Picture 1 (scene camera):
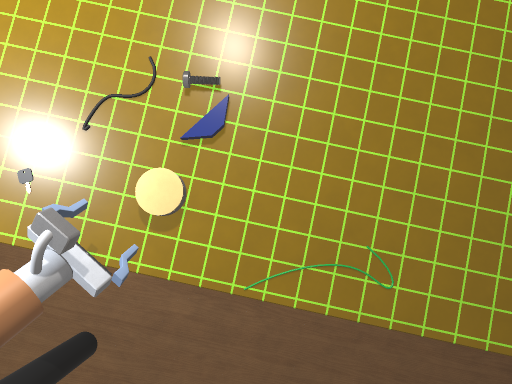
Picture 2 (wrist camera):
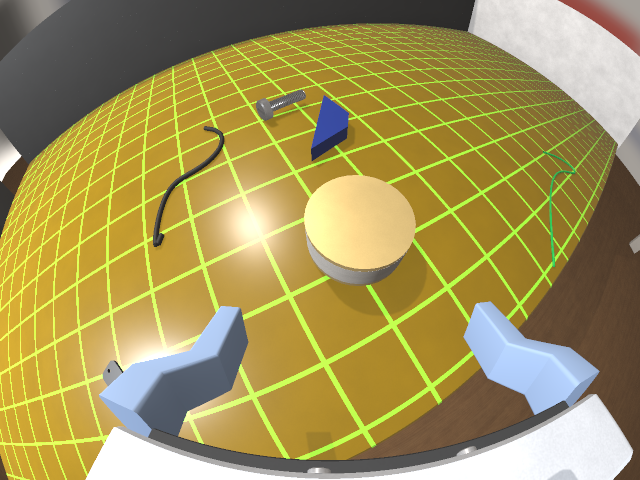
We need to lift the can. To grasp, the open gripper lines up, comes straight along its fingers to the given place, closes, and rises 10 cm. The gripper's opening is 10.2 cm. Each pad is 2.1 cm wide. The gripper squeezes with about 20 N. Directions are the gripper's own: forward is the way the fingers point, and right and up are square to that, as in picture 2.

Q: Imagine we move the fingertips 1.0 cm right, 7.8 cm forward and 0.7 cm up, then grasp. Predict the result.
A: It slips out of the fingers as they lift.

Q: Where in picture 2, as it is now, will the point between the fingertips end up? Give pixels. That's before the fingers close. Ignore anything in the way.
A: [364, 244]

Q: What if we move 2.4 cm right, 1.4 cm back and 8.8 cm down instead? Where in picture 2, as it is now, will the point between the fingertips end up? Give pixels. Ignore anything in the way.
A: [388, 441]

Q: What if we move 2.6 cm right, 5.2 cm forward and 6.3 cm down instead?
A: [383, 345]

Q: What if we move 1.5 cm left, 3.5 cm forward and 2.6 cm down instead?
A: [327, 324]

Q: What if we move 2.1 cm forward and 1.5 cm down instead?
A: [356, 325]
